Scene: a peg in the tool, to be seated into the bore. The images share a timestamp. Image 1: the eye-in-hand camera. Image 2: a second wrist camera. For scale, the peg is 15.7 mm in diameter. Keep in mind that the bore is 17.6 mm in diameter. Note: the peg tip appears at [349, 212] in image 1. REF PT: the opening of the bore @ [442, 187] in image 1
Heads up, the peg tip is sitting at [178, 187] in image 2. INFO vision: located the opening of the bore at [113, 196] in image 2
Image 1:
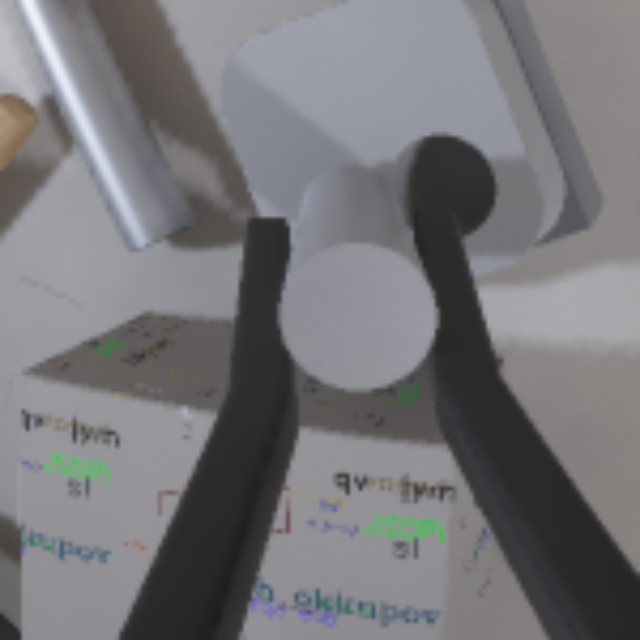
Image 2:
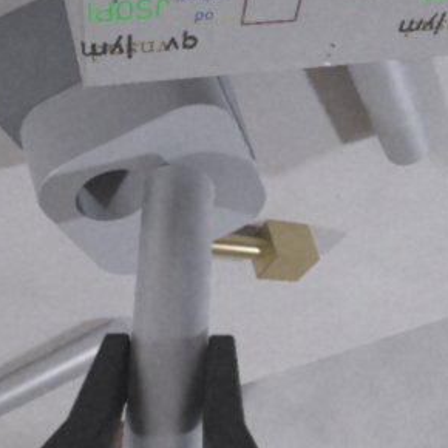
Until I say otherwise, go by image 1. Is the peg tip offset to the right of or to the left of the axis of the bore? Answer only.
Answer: Left
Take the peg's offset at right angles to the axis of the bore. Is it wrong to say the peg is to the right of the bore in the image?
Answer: Yes
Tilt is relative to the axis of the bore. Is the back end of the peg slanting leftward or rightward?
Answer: It slants rightward.
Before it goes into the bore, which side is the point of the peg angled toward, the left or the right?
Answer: It's angled toward the left.
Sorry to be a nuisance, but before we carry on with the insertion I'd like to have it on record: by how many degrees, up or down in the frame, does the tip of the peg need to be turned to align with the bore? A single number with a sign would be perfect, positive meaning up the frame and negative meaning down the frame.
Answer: +2°
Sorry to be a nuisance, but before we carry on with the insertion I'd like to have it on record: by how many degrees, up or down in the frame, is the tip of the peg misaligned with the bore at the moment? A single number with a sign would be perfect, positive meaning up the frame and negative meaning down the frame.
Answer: -2°
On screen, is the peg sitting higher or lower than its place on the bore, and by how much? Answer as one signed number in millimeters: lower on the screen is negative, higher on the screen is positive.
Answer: -4.1 mm
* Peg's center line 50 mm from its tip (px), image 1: [354, 268]
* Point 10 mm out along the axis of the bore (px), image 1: [425, 197]
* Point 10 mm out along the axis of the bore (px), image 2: [125, 231]
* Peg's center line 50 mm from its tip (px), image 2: [167, 396]
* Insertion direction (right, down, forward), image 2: [-0.31, -0.86, 0.41]
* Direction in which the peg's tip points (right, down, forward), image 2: [0.02, -0.91, 0.41]
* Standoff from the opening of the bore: 4.5 mm
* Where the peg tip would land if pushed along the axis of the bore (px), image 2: [173, 172]
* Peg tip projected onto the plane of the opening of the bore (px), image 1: [358, 207]
